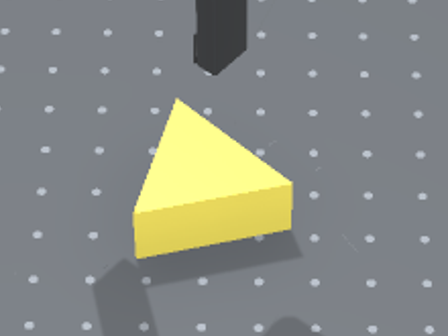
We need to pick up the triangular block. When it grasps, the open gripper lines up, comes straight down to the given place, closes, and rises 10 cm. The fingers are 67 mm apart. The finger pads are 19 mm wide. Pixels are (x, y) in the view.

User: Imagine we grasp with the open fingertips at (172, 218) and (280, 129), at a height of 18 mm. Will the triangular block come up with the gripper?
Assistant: No
